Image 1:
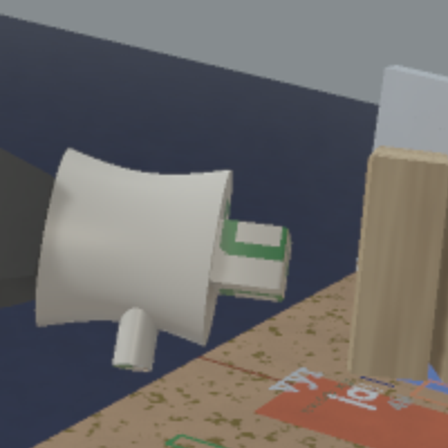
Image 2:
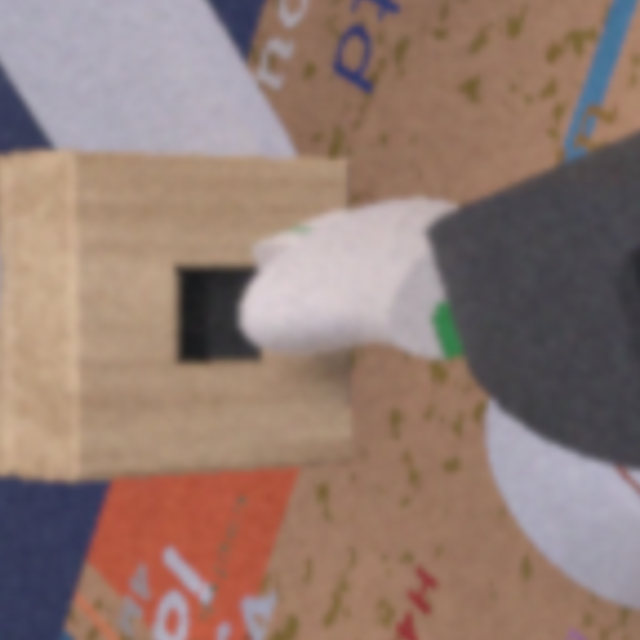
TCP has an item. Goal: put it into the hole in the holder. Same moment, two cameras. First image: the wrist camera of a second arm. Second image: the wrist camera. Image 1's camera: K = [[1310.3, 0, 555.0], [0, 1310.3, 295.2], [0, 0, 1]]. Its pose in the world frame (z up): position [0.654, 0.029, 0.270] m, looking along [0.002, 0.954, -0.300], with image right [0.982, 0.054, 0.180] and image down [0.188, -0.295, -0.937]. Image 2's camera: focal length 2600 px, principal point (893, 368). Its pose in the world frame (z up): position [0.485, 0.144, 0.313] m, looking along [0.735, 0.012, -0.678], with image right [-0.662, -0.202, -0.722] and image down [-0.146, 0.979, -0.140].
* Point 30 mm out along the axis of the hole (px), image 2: (509, 315)
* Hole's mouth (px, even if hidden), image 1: (362, 251)
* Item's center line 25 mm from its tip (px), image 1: (16, 231)
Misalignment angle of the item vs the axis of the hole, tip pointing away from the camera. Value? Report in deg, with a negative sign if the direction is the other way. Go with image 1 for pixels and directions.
0
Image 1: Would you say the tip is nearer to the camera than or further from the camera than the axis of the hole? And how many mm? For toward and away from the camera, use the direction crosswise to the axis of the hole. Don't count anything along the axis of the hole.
Nearer, 2 mm
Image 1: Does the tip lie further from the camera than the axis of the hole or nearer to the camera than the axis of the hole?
Nearer
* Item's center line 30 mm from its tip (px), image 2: (607, 274)
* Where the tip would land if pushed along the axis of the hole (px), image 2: (243, 275)
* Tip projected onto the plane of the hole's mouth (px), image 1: (359, 273)
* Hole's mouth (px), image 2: (219, 313)
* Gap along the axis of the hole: 7 mm
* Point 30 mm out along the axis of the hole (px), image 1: (46, 217)
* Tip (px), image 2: (304, 274)
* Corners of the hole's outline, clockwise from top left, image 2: (174, 264), (261, 264), (262, 361), (175, 364)
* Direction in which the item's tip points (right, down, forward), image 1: [0.99, 0.12, 0.11]
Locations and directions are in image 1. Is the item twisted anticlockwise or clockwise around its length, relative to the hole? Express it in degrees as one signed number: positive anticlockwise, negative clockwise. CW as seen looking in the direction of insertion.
20
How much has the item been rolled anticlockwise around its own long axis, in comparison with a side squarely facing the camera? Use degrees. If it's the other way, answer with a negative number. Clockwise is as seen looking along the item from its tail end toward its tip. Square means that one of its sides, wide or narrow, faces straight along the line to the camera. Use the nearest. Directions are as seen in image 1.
12
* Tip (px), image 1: (285, 265)
